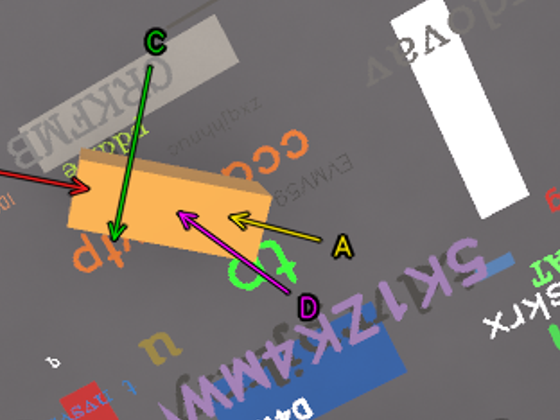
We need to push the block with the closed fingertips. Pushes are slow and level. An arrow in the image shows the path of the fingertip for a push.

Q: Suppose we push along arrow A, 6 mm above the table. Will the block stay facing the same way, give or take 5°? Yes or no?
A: Yes
